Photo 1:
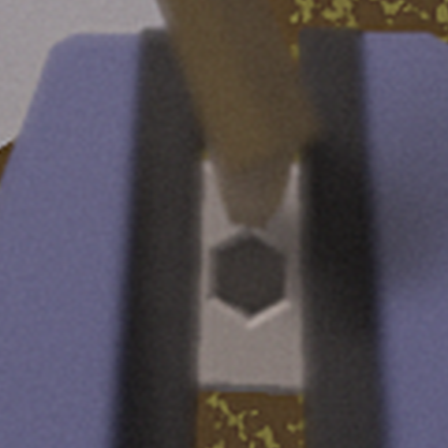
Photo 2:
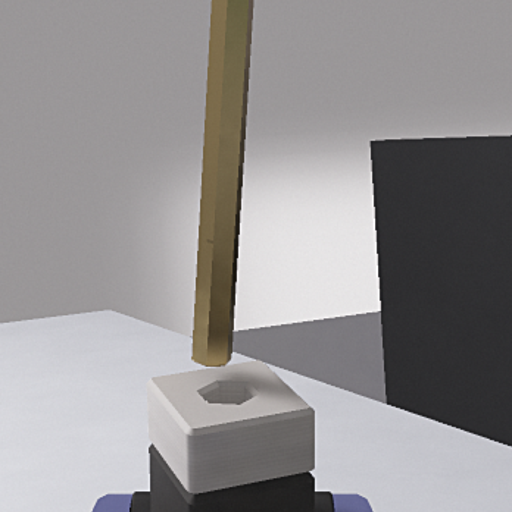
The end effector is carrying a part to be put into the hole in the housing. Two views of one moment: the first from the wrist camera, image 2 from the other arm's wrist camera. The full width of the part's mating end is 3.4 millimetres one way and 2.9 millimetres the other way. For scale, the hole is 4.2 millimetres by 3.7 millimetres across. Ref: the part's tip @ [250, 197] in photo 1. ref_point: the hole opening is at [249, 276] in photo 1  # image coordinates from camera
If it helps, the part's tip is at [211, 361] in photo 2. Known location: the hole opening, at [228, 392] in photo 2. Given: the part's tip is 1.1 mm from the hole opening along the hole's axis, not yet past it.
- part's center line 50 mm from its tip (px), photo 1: [250, 145]
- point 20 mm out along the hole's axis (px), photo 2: [223, 144]
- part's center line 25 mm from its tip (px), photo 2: [229, 54]
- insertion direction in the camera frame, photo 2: [0.02, 0.97, 0.24]
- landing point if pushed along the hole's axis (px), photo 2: [211, 374]
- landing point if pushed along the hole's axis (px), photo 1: [253, 197]

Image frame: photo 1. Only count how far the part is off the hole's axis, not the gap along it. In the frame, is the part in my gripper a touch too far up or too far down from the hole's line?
up

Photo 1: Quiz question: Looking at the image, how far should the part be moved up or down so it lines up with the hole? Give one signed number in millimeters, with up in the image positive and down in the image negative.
-3.9 mm

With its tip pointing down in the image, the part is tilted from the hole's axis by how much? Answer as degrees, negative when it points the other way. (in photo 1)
+2

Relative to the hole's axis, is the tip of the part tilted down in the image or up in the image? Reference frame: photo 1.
down

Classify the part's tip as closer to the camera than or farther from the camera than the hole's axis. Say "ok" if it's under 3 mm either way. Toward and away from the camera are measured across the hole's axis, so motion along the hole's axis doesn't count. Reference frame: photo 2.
farther

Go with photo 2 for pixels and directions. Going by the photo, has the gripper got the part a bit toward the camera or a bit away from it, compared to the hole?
A bit away from the camera, 3.7 mm.
